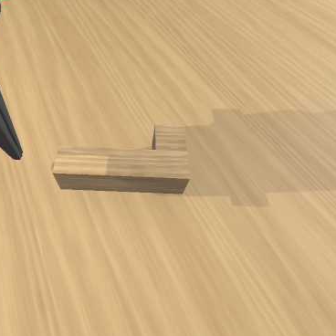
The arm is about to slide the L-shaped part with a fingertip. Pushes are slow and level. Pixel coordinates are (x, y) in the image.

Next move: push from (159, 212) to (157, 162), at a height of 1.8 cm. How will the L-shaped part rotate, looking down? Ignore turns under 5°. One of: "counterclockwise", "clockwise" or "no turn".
counterclockwise
